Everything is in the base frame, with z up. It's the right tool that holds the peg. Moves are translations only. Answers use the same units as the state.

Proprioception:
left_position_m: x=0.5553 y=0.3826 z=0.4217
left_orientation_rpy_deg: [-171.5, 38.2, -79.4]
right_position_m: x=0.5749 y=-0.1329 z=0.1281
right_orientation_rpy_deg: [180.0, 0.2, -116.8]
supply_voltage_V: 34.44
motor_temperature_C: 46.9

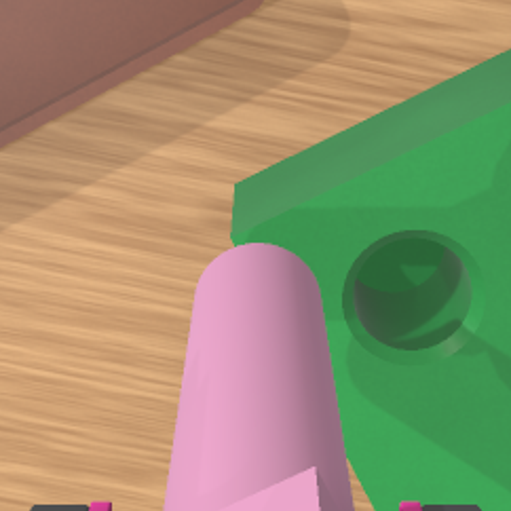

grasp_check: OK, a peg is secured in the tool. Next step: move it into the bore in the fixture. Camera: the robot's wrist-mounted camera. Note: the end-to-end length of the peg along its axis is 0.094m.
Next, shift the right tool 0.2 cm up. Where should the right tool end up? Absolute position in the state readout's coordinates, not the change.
x=0.5749 y=-0.1329 z=0.1301
